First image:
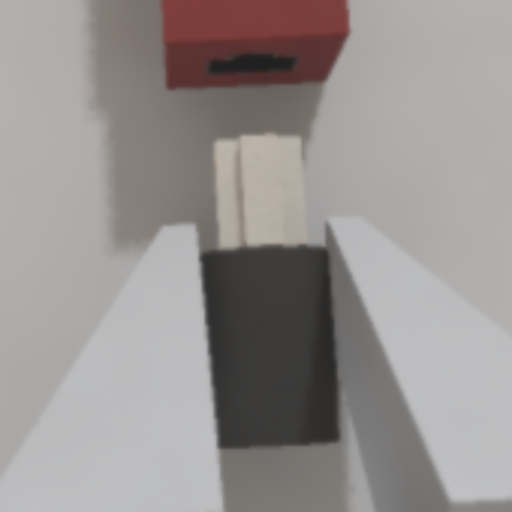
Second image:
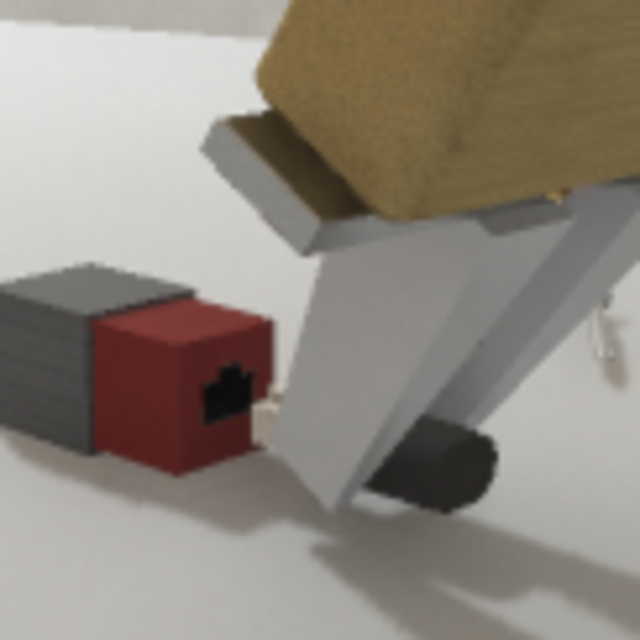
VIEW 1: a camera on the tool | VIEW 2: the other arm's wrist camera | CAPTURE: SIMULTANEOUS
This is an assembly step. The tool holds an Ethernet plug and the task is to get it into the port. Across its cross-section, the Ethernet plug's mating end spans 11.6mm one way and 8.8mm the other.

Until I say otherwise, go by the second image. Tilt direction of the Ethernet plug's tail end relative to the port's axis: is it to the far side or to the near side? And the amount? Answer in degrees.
0 degrees
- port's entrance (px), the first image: (251,65)
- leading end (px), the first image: (256,143)
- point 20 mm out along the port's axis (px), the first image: (260,207)
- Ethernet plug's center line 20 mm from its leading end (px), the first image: (264,287)
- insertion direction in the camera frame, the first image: [-0.05, -0.98, 0.17]
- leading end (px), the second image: (275,415)
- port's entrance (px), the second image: (229,397)
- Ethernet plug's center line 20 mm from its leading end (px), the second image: (364,442)
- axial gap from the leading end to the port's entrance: 10.9 mm
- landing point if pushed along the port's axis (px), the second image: (229,401)
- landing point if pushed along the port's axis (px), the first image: (251,66)
